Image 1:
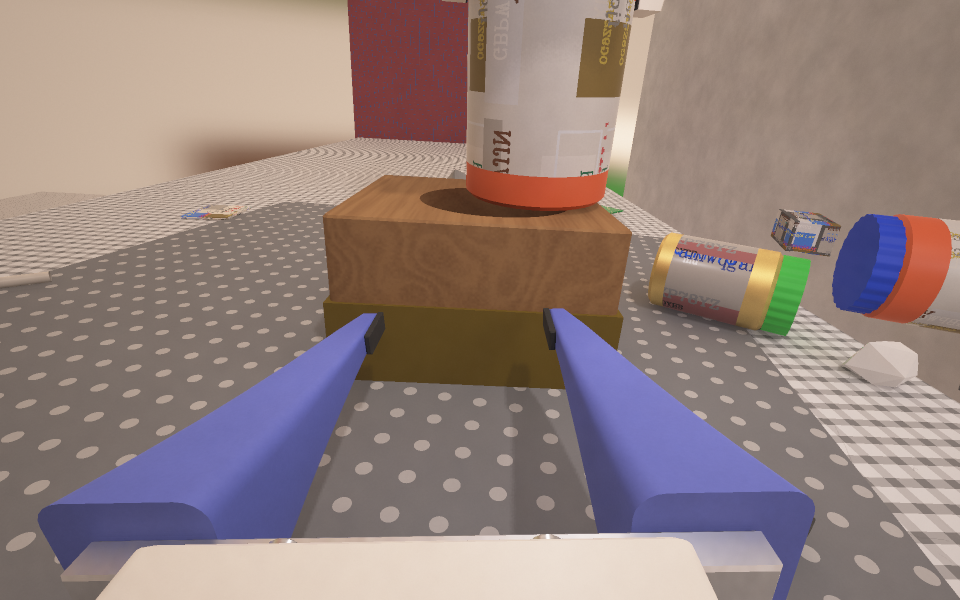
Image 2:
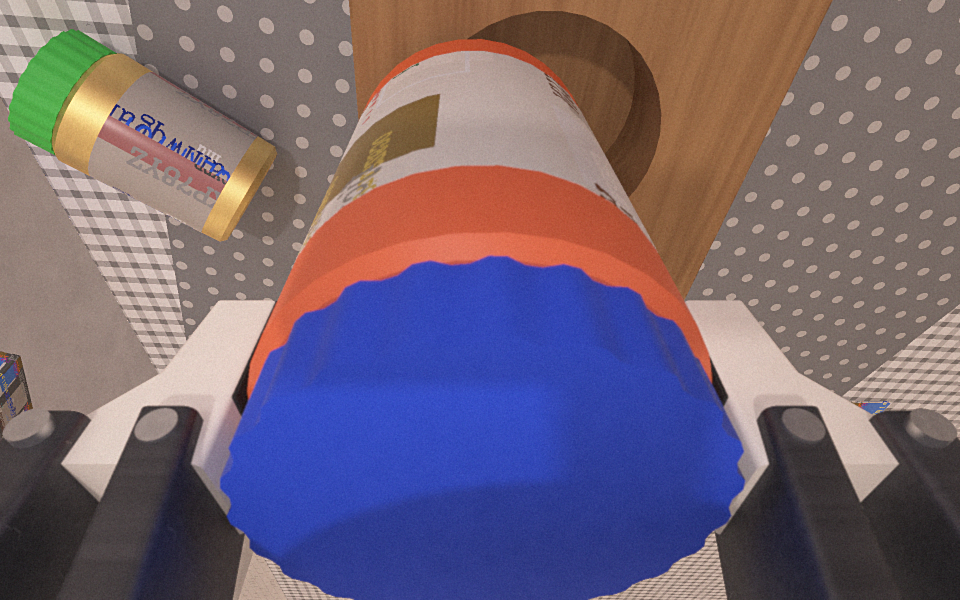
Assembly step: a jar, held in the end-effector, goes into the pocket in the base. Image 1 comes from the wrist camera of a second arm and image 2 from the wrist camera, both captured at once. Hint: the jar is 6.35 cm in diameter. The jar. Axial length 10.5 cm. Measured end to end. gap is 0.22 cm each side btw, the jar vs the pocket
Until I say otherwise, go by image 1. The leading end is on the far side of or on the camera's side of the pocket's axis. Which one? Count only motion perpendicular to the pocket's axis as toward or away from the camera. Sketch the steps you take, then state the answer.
Image 1: leading end at (534, 192), pocket at (494, 200)
Image 2: leading end at (472, 161), pocket at (538, 144)
Let g be the gap along the axis, d the offset away from image 1's camera, and s the offset to the right in image 1
s ≈ 18.0 mm
In image 1 it looks 4.7 mm out along the axis: 0.98 g + 0.18 d - 0.01 s = 4.7
In image 2 it looks 0.4 mm out along the axis: 0.45 g + 0.82 d - 0.35 s = 0.4
Solving: g = 3.9 mm, d = 6.0 mm
=> far side

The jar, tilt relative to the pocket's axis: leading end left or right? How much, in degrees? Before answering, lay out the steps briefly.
Leading end at (534, 192)
50 mm back along its center line: (544, 72)
If it were straight, that would be at (545, 72)
The difference has a component of 1.8 px left
At about 2.4 px/mm, that's 1.8 / 2.4 = 0.8 mm
Its back end leans asin(0.8 / 50) = 1° that way, so its leading end points right
=> 1° right

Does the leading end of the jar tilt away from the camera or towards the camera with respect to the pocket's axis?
away
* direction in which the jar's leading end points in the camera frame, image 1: [-0.04, 0.89, 0.46]
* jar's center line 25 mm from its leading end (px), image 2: (473, 203)
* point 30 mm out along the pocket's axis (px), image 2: (548, 202)
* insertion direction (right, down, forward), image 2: [0.00, -0.68, 0.73]
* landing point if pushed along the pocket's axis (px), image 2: (472, 154)
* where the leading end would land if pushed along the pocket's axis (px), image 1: (533, 200)

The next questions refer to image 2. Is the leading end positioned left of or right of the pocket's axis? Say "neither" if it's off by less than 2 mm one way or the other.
left

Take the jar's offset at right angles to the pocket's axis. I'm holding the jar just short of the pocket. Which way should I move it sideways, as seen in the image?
Right.
